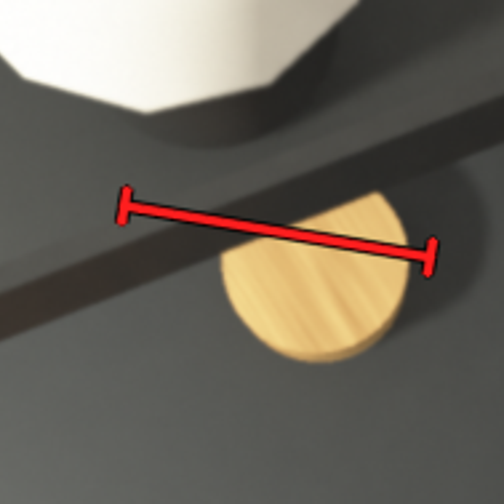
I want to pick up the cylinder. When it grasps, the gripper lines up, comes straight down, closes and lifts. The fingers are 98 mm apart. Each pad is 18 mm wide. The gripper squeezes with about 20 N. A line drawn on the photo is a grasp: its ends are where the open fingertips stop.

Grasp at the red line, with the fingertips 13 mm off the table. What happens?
It's held firmly, and lifts cleanly.
